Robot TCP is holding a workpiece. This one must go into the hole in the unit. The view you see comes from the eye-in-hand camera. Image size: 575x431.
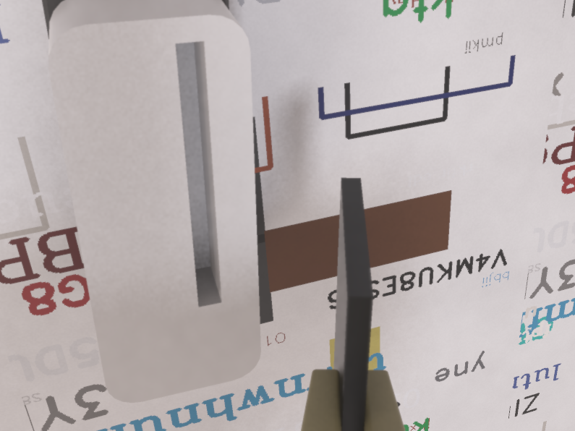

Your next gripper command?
Swing the workpiece's rear end 17° to the right and 7° away from the viewer, pivoting on its leading end. Move the workpiece 18.7 mm to the left and 32.2 mm toward the viewer. Then guide it straight in.
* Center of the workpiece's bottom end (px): [345, 304]
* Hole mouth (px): [201, 186]
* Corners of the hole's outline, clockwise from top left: [175, 43], [204, 41], [221, 302], [198, 307]
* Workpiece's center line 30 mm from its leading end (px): [349, 405]
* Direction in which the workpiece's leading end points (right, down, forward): [-0.01, -0.46, 0.89]
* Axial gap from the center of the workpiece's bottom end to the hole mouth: 21.2 mm
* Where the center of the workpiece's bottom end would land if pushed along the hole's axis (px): [316, 252]
